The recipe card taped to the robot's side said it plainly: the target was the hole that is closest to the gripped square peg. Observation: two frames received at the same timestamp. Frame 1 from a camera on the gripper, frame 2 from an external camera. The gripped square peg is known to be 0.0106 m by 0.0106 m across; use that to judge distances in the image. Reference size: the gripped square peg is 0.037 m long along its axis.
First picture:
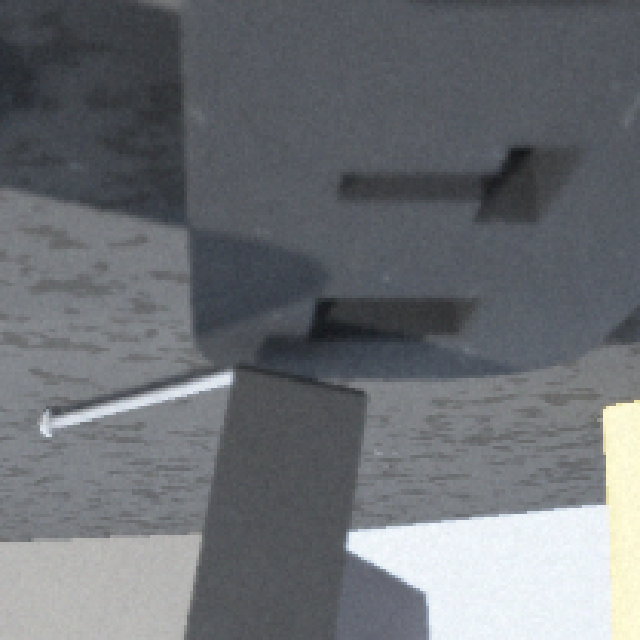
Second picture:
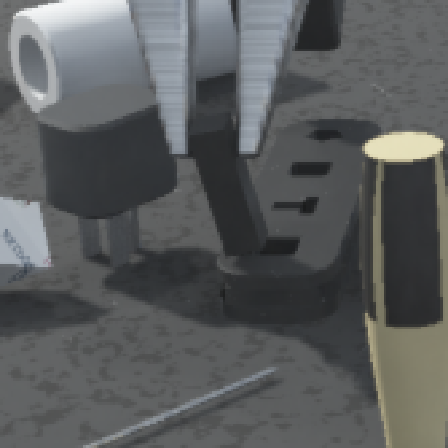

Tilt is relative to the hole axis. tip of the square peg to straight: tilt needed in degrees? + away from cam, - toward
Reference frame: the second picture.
-3°
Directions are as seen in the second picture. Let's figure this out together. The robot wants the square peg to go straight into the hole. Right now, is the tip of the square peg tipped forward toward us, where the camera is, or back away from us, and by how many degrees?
Back away from us, 3 degrees.
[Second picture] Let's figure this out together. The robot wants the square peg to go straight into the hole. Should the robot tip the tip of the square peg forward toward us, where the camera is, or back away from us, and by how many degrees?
Forward toward us, 3 degrees.
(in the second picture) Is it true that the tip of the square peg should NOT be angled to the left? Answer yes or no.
no
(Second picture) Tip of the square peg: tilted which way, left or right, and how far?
12° to the right
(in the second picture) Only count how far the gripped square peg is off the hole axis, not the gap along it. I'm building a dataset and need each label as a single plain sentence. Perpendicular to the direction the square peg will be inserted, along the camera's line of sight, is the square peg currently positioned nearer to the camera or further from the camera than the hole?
It is positioned nearer to the camera.
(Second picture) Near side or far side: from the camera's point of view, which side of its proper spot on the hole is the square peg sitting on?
Near side
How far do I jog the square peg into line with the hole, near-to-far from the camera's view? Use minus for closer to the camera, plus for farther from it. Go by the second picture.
+6 mm
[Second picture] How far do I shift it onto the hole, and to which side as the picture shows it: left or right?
8 mm to the right
